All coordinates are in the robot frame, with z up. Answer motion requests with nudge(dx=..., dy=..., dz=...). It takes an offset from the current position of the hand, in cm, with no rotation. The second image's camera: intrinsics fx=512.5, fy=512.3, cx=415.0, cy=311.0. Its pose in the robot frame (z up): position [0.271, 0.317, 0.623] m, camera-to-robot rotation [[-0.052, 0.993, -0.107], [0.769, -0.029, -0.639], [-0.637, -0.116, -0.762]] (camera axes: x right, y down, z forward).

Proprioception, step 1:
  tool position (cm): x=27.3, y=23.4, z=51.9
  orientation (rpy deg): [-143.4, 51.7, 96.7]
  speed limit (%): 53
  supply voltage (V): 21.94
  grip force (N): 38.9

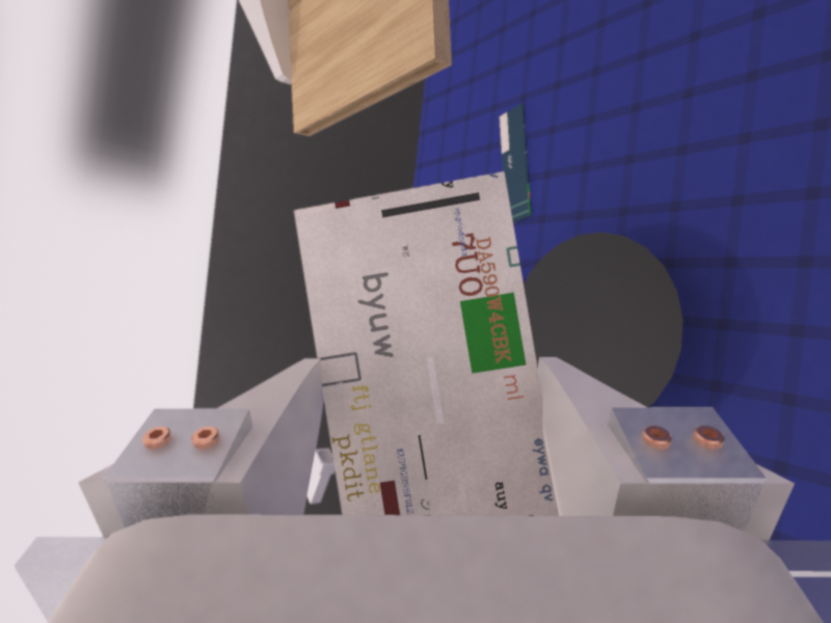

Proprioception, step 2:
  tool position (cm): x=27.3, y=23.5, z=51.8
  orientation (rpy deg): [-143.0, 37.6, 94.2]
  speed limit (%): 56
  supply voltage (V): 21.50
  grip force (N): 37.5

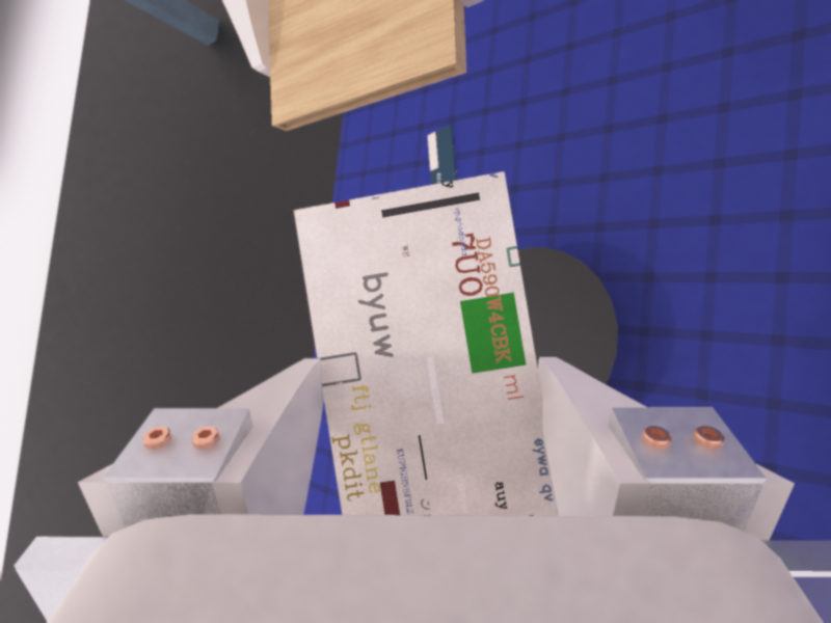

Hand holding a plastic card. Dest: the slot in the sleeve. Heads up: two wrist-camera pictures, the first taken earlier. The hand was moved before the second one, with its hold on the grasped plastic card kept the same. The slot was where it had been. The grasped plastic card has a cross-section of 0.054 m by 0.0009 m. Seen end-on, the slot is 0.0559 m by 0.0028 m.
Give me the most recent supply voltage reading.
21.50 V
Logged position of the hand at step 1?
x=27.3, y=23.4, z=51.9
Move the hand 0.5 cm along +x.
nudge(dx=0.5, dy=0.0, dz=0.0)
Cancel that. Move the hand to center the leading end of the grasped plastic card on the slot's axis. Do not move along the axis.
nudge(dx=0.1, dy=-0.7, dz=0.5)
